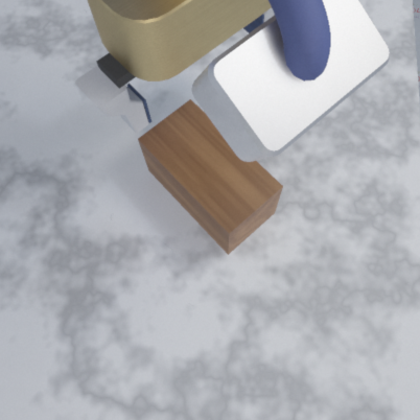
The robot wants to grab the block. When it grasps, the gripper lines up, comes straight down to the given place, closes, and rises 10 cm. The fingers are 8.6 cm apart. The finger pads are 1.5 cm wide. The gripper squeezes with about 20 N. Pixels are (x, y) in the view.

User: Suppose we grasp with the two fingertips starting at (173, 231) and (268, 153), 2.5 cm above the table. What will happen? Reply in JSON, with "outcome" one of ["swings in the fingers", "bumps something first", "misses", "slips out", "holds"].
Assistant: {"outcome": "holds"}
